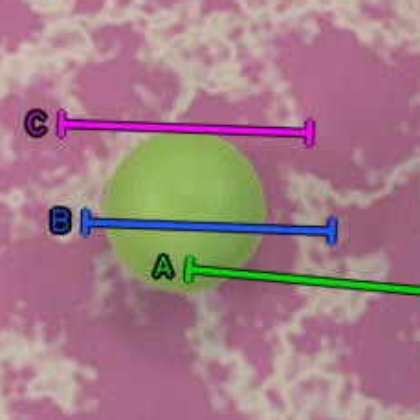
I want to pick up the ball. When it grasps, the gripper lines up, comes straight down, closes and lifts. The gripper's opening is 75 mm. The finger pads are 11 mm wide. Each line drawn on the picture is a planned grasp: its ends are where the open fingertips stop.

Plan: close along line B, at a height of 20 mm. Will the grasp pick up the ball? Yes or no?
Yes
